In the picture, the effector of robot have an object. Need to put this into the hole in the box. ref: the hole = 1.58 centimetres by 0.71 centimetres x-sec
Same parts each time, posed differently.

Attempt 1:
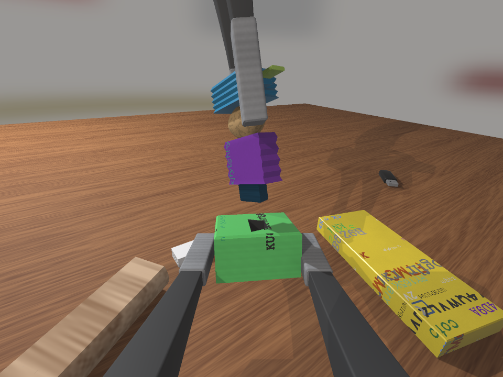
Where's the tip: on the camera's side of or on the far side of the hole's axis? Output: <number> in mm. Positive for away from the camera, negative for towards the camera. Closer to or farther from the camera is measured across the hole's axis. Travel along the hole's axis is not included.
-4.2
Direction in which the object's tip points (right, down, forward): [0.13, 0.99, 0.09]

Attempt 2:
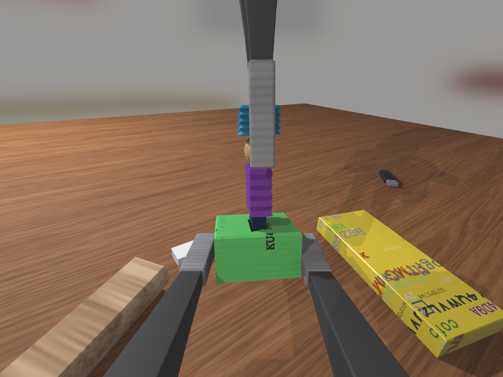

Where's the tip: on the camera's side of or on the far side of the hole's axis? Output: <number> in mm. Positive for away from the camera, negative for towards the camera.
0.2
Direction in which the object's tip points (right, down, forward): [0.02, 0.98, 0.19]

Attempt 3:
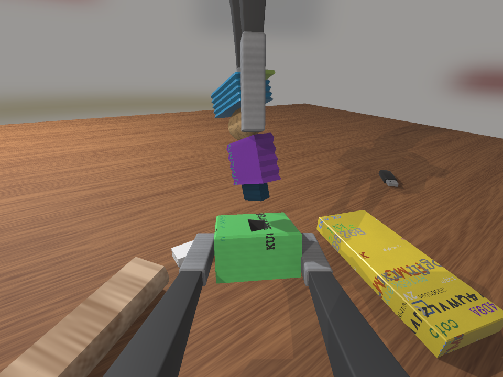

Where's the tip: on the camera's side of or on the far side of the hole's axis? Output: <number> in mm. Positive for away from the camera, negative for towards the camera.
-0.1
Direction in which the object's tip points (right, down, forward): [0.18, 0.98, 0.09]

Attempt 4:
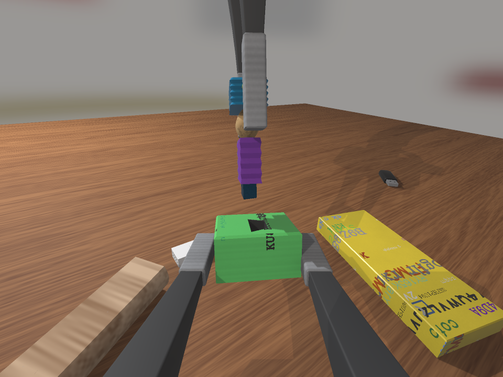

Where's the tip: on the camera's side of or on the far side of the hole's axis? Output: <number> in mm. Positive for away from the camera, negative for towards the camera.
6.9
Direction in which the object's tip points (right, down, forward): [0.02, 0.99, 0.13]

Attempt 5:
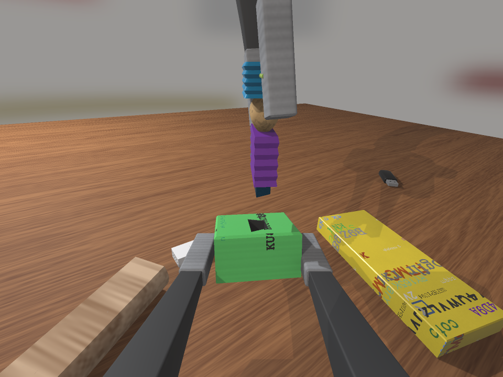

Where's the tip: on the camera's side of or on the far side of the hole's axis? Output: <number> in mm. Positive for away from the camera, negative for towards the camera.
0.2
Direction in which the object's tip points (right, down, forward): [0.00, 0.91, 0.42]

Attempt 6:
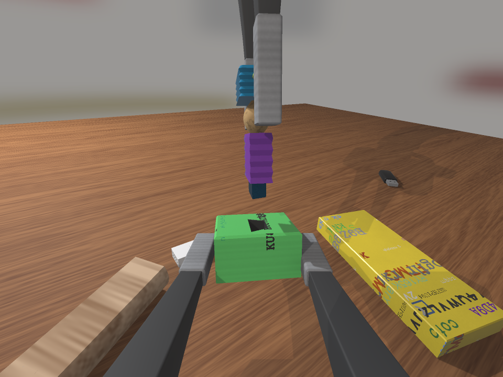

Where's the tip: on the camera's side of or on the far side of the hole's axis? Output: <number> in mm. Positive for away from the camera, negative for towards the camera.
0.0
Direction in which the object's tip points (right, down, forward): [0.02, 0.98, 0.19]

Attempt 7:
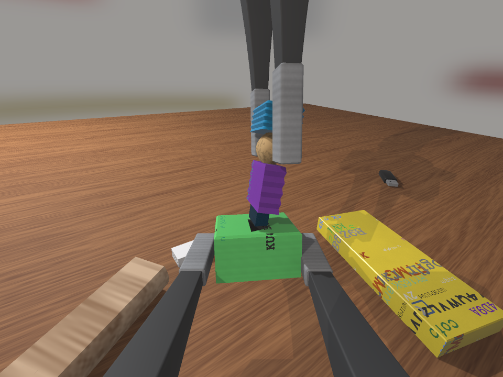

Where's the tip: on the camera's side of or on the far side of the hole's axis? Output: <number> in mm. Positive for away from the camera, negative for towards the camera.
-0.3
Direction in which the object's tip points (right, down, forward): [-0.15, 0.98, 0.15]

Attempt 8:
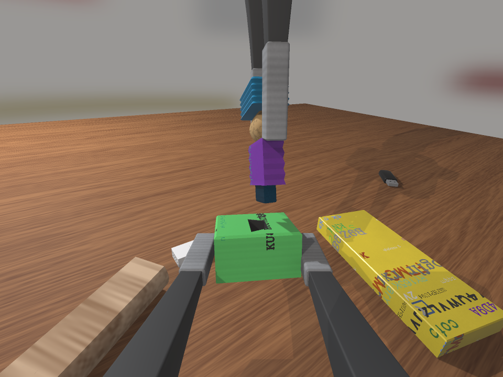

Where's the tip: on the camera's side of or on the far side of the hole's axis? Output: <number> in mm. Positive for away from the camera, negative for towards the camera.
0.9
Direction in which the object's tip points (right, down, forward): [0.05, 1.00, 0.03]
